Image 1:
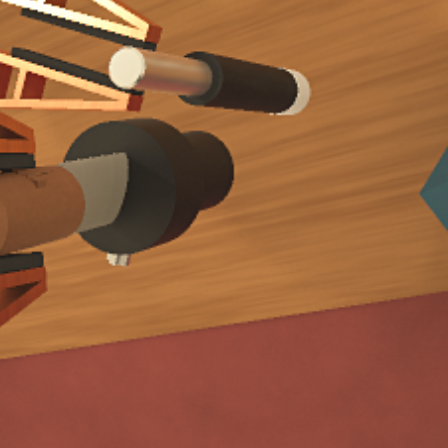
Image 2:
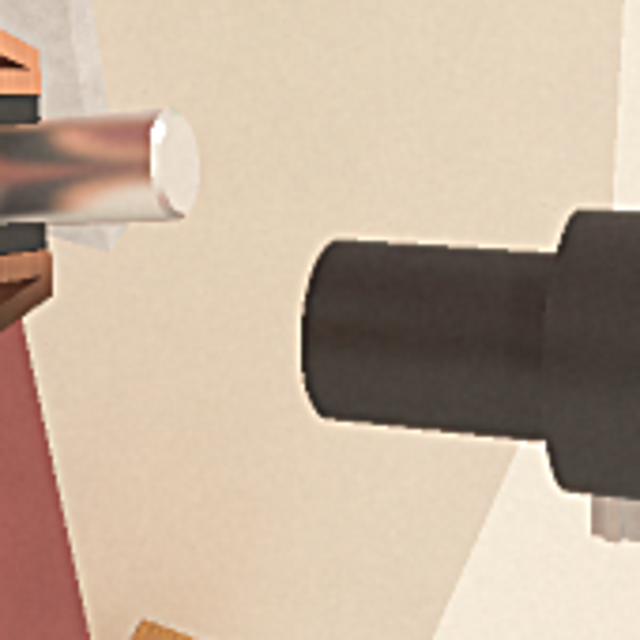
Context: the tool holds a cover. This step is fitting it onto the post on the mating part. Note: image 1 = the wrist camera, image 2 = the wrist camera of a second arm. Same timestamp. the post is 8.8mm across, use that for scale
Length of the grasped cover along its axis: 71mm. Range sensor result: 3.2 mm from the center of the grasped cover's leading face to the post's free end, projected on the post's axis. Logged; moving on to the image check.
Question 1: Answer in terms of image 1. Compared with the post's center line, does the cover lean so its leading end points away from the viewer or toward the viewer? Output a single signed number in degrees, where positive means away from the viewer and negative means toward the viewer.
-2
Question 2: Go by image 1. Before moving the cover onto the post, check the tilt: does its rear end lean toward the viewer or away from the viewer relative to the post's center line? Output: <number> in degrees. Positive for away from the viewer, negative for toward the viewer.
2
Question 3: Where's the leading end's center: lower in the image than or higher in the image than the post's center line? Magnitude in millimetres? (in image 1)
Lower, 20 mm
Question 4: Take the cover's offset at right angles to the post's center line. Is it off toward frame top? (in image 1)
No
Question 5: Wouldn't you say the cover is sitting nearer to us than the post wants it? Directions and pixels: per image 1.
Yes
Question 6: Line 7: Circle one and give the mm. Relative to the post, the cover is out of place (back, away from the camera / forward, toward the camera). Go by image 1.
Forward, toward the camera, 20 mm
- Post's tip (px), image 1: [125, 67]
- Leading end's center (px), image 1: [198, 170]
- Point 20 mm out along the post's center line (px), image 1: [76, 59]
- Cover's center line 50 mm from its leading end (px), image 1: [56, 201]
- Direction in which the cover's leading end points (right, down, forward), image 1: [0.55, -0.10, 0.83]
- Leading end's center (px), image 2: [331, 328]
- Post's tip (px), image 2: [180, 164]
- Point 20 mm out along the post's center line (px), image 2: [431, 148]
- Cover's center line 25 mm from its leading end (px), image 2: [621, 353]
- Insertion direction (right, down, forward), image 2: [-0.90, 0.08, 0.43]
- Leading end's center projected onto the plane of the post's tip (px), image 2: [296, 329]
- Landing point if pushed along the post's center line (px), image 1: [204, 169]
